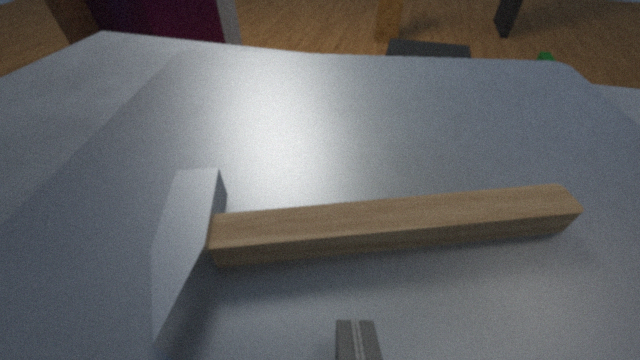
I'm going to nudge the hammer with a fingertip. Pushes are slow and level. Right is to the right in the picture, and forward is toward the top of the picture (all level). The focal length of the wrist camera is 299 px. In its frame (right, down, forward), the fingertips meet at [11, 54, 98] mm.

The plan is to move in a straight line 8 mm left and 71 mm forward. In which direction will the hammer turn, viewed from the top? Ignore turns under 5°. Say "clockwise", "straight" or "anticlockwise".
anticlockwise

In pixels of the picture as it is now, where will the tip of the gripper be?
[326, 187]

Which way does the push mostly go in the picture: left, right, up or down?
up
